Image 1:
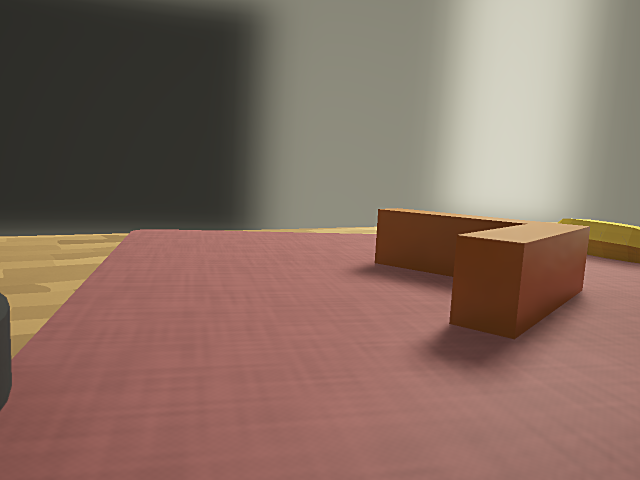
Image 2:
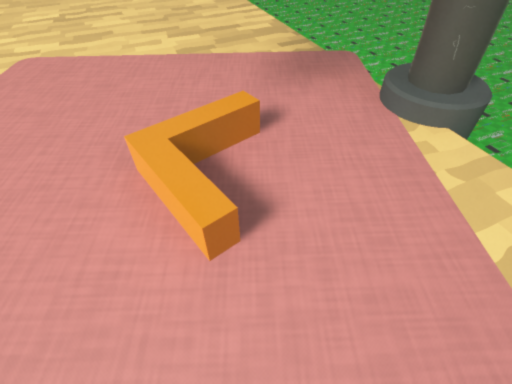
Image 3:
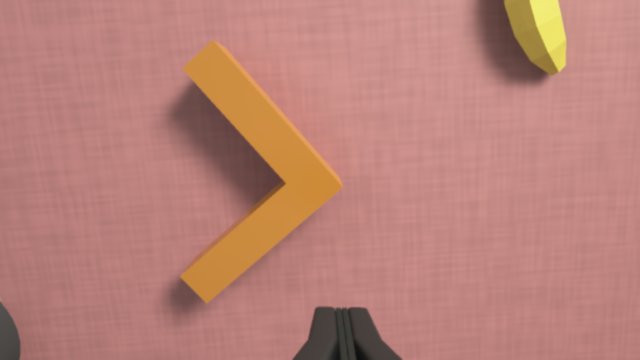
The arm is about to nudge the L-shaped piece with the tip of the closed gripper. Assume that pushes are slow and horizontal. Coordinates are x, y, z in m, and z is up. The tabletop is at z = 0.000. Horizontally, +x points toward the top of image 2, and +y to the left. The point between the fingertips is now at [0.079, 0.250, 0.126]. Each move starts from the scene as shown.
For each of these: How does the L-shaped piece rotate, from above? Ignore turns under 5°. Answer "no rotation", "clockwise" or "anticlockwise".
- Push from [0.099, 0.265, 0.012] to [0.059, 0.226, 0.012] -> no rotation
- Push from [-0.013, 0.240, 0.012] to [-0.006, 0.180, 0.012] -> anticlockwise
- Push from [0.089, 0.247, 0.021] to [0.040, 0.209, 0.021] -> no rotation
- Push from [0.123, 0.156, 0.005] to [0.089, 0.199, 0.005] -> anticlockwise
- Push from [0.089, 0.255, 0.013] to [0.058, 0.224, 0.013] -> no rotation
